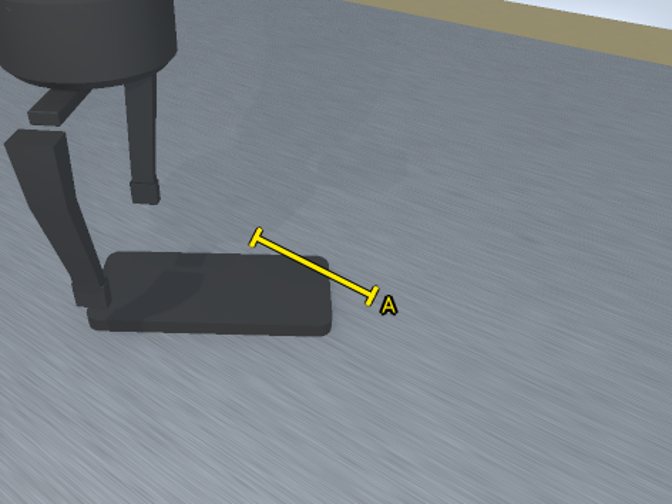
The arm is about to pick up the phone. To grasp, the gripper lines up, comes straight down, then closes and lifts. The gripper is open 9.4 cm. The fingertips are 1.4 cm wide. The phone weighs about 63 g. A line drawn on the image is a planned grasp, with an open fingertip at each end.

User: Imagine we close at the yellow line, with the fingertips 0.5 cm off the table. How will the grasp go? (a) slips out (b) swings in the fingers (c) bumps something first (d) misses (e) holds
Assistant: a
